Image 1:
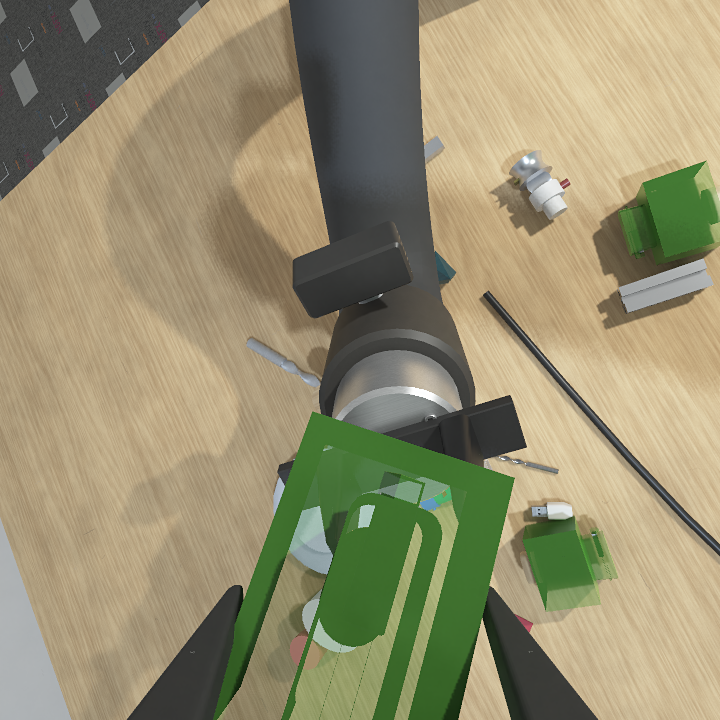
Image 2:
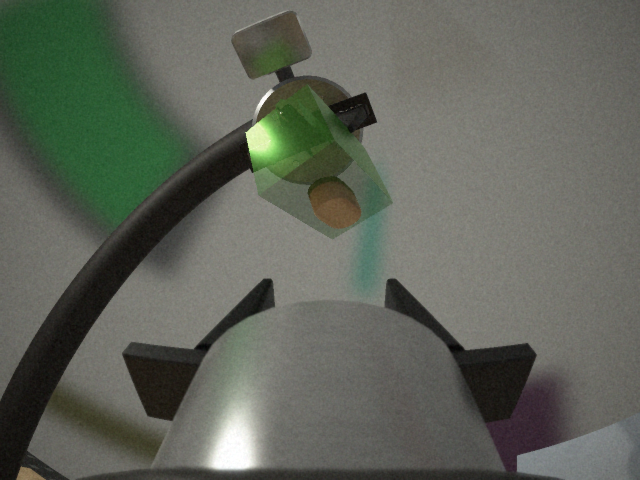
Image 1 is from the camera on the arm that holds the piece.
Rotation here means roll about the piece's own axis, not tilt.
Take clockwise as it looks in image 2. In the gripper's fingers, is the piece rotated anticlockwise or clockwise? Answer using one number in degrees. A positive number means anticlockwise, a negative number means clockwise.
18

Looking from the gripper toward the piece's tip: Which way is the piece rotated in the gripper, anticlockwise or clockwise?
Clockwise
